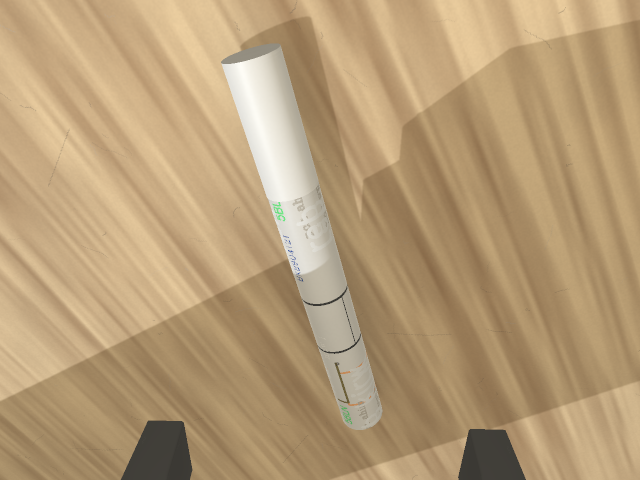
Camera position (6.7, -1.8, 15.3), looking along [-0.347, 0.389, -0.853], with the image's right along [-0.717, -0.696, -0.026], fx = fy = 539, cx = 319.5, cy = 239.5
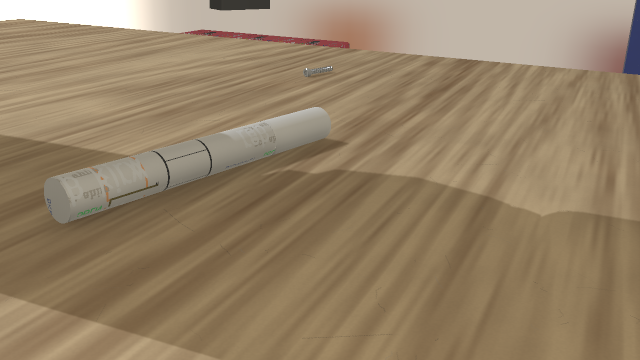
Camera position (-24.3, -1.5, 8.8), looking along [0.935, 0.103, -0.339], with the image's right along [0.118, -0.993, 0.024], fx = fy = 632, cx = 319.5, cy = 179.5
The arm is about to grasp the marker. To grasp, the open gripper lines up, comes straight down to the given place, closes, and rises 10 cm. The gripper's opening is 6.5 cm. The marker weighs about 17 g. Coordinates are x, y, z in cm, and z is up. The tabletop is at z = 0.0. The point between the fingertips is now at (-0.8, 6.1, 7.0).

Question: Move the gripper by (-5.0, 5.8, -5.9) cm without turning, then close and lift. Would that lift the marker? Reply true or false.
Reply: false

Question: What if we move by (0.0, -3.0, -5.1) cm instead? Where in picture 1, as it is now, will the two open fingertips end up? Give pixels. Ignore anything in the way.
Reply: (290, 255) and (511, 260)

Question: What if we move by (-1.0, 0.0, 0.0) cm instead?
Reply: (221, 466) and (489, 474)

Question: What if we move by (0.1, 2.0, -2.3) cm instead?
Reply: (161, 408) and (387, 414)

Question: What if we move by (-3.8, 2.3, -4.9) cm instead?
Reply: (268, 410) and (451, 415)

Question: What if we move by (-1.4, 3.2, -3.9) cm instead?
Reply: (190, 412) and (386, 417)
